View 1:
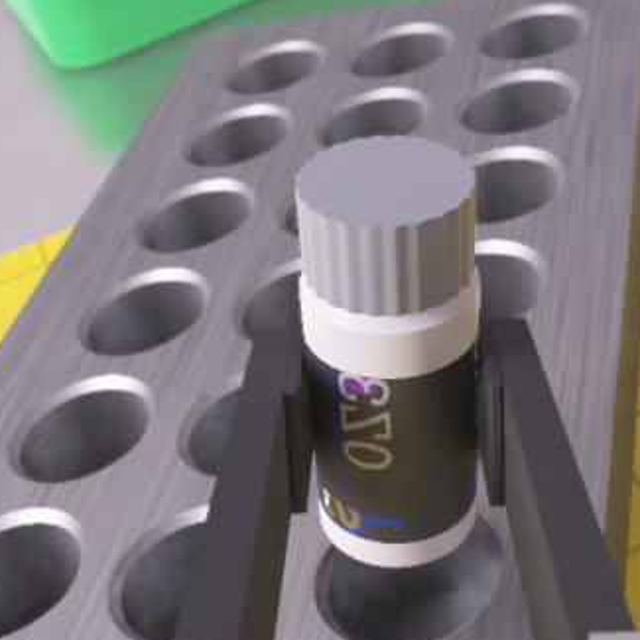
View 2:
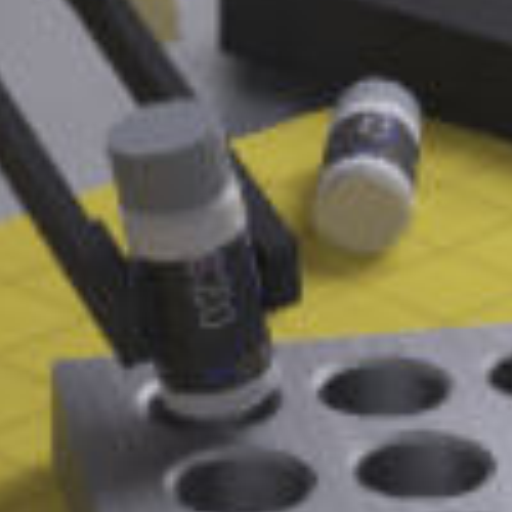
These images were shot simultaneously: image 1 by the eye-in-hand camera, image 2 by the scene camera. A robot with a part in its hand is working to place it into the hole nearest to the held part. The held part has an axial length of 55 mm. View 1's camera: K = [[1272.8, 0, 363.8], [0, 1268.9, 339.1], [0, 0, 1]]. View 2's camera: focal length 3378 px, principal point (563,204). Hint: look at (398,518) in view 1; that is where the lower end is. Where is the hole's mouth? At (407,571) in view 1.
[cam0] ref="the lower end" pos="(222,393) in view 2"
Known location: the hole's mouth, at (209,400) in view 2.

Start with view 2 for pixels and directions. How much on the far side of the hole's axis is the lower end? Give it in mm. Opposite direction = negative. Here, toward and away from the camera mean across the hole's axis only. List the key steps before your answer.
View 2: lower end at (222,393), hole at (209,400)
View 1: lower end at (398,518), hole at (407,571)
Let g be the gap along the axis, d the offset away from view 2's camera, and s the offset to the right in view 2
s ≈ 2.4 mm
In view 2 it looks 1.3 mm out along the axis: 0.9 g + 0.44 d = 1.3
In view 1 it looks 7.3 mm out along the axis: 0.68 g - 0.6 d + 0.41 s = 7.3
Solving: g = 4.2 mm, d = -5.7 mm
Answer: -5.7
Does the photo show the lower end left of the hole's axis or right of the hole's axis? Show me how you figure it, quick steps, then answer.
Lower end at (222,393), hole at (209,400)
Gap along the axis ≈ 4.2 mm
Pushed straight in, it lands at (222,413)
Its miss has a component of 13.3 px right
Scale that way ≈ 5.47 px/mm
Offset = 13.3 / 5.47 = 2.4 mm
Answer: Right
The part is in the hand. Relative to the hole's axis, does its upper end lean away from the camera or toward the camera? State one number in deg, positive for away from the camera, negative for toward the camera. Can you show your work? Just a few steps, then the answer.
If it were straight, the part would be seen about 64° from end-on
It's seen about 60° from end-on
Its upper end leans 64 - 60 = 4° toward the camera, so its lower end points away from the camera
Answer: -4
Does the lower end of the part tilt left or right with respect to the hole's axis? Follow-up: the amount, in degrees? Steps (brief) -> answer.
Lower end at (222,393)
50 mm back along its center line: (167,152)
If it were straight, that would be at (221,138)
The difference has a component of 53.9 px left
At about 5.71 px/mm, that's 53.9 / 5.71 = 9.4 mm
Its upper end leans asin(9.4 / 50) = 11° that way, so its lower end points right
Answer: 11 deg right
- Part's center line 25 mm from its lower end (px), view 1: (393,381)
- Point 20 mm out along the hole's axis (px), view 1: (372,469)
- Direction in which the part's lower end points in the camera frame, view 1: [0.04, 0.79, 0.61]
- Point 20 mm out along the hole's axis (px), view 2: (209,301)
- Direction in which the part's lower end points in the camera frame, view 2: [0.15, 0.87, 0.47]
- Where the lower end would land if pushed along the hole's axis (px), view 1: (405,538)
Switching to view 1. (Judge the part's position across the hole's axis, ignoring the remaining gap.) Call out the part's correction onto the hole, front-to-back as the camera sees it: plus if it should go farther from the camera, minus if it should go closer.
-6.0 mm
